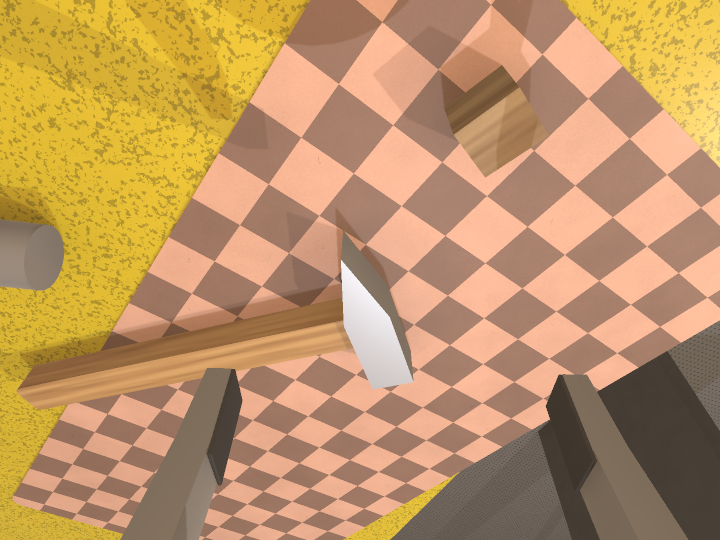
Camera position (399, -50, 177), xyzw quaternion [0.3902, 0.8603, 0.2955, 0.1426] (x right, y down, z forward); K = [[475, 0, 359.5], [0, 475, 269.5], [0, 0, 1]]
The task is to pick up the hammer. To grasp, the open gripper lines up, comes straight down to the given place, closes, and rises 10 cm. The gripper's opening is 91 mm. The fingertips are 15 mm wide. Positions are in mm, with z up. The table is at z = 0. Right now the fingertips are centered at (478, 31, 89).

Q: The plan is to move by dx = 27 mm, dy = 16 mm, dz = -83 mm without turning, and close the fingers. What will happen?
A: It's held firmly, and lifts cleanly.

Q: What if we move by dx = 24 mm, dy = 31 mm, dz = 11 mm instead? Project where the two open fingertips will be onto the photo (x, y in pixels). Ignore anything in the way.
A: (274, 488) and (556, 493)

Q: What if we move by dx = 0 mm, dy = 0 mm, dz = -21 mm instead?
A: (252, 333) and (532, 338)

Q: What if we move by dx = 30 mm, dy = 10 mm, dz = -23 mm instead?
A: (232, 384) and (479, 388)
